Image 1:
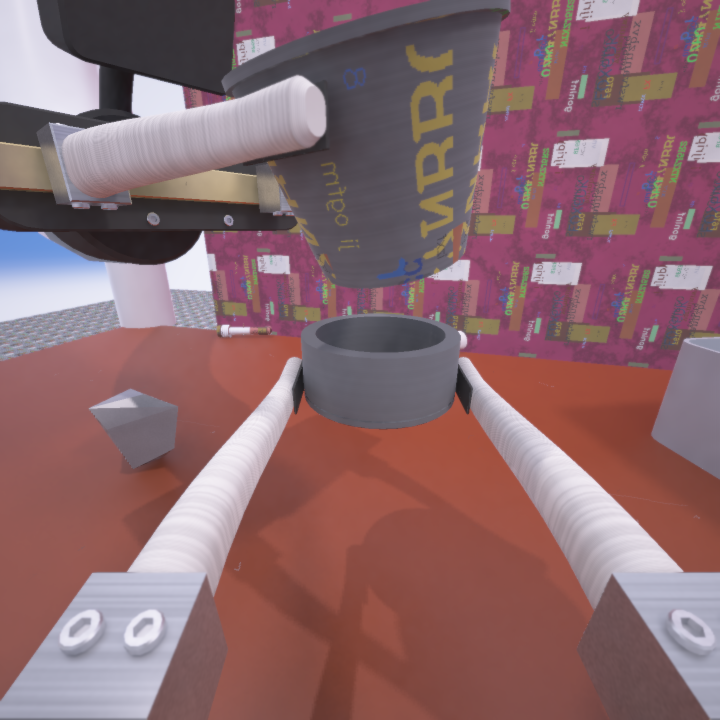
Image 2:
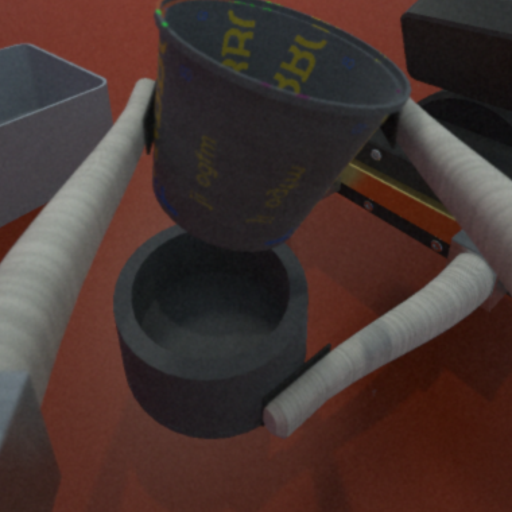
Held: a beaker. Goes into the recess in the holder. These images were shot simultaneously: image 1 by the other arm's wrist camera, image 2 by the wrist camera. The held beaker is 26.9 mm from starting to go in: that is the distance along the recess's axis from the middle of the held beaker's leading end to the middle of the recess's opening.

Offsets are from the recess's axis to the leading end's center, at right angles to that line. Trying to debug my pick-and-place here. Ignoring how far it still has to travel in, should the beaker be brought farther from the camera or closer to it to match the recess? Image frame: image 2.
Closer
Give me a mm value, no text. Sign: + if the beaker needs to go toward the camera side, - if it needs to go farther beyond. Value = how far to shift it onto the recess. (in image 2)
7.9
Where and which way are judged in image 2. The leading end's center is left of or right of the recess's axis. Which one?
right
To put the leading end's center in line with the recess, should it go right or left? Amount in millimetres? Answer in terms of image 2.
6.2 mm left
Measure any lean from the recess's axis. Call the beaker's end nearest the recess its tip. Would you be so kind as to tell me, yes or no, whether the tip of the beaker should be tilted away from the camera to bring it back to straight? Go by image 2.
No
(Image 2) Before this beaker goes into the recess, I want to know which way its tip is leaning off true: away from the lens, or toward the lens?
Away from the lens
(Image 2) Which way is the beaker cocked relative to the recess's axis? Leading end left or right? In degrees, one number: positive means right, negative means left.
-19
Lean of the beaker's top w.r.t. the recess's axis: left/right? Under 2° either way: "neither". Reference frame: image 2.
right
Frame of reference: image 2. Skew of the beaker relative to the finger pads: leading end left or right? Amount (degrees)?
19° left
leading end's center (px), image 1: (392, 256)
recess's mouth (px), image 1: (380, 331)
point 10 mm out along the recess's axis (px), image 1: (380, 304)
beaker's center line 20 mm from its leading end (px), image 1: (381, 188)
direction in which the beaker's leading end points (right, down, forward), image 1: [0.21, 0.80, 0.56]
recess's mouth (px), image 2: (210, 283)
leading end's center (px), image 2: (226, 191)
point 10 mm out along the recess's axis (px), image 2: (208, 258)
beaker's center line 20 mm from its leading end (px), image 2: (246, 135)
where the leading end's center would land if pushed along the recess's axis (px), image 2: (229, 261)
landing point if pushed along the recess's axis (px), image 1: (389, 339)
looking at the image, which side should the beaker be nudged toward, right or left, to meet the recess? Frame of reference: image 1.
left
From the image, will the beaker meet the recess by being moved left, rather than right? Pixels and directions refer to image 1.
Yes
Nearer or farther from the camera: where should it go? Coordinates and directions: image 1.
farther
